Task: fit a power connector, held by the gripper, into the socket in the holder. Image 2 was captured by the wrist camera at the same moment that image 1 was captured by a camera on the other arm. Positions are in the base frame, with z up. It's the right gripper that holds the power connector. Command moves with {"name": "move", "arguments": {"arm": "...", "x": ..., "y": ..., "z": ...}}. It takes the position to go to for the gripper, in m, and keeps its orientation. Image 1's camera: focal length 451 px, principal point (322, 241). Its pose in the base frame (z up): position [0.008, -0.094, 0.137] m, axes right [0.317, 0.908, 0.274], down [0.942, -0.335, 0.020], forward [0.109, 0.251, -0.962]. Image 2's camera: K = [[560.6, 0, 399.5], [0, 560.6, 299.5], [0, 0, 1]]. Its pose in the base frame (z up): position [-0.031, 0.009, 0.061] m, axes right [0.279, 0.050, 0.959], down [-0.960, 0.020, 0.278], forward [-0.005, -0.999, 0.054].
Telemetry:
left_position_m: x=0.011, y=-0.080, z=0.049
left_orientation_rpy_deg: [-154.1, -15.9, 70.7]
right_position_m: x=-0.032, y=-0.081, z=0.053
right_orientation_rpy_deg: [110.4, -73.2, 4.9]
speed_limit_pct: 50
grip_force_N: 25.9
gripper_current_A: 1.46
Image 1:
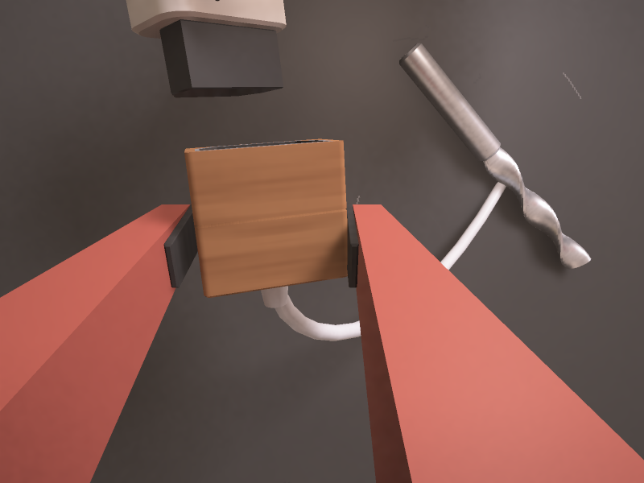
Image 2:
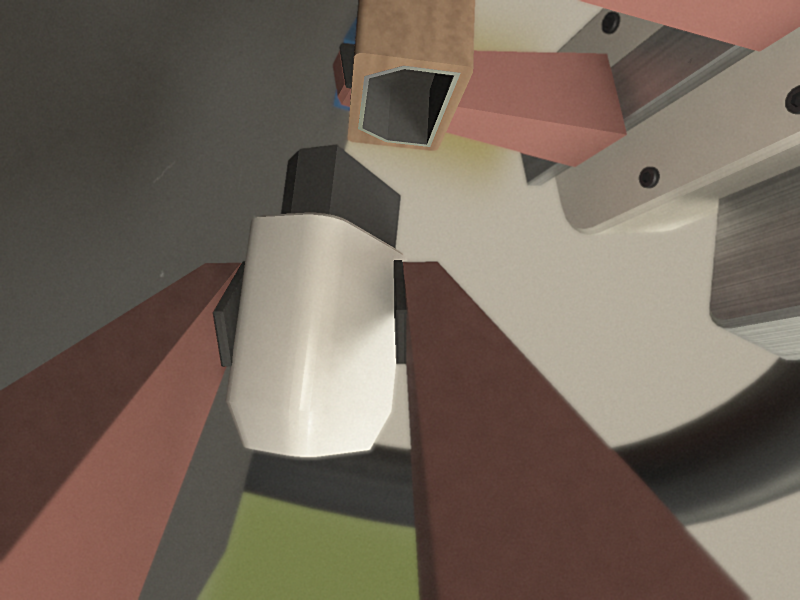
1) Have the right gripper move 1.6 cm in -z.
{"name": "move", "arguments": {"arm": "right", "x": -0.032, "y": -0.081, "z": 0.037}}
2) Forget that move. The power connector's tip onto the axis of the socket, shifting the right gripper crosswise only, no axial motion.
{"name": "move", "arguments": {"arm": "right", "x": -0.029, "y": -0.077, "z": 0.061}}
